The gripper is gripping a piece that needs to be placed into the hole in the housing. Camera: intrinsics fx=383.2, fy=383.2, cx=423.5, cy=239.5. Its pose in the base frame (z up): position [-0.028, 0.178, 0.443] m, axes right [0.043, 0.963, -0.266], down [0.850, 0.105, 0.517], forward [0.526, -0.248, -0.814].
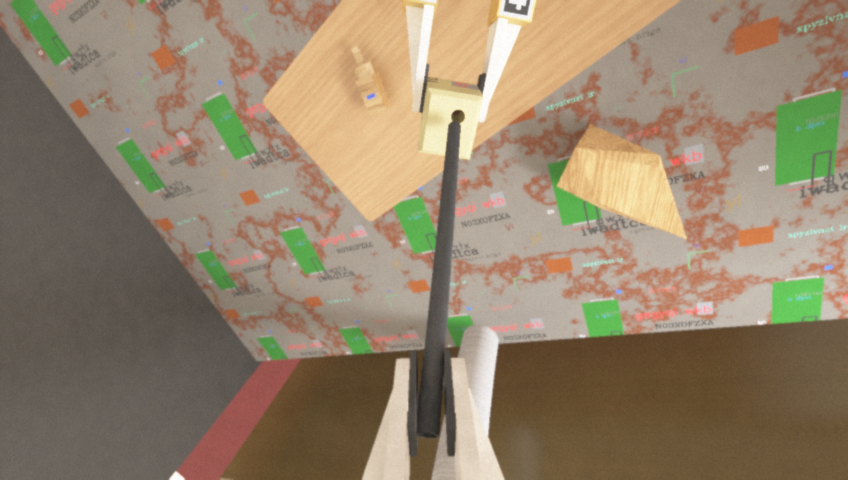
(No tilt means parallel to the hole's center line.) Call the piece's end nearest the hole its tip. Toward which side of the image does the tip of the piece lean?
Right
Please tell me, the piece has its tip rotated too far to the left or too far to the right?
Too far to the right.
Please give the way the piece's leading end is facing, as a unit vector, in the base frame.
[-0.32, -0.14, -0.94]
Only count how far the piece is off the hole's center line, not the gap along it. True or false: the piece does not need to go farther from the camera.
True
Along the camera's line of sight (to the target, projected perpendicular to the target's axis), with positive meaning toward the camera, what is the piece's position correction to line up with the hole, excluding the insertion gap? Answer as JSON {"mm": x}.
{"mm": 2}
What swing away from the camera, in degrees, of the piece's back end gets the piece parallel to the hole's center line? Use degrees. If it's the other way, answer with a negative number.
-16
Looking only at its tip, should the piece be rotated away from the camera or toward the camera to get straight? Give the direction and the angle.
Away from the camera, 16°
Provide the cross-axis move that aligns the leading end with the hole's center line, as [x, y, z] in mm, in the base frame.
[-2.7, 2.2, -0.6]
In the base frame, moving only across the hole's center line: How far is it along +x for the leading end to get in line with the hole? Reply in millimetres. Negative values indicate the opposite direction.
-3
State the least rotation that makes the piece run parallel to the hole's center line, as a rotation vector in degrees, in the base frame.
[-7, -17, 5]
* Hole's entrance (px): [458, 116]
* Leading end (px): [454, 126]
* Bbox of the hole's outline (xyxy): [450, 109, 465, 123]
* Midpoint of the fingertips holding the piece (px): [430, 364]
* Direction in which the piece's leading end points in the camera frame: [0.10, -0.77, 0.63]
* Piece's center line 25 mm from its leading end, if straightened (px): [458, 143]
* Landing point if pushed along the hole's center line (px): [453, 122]
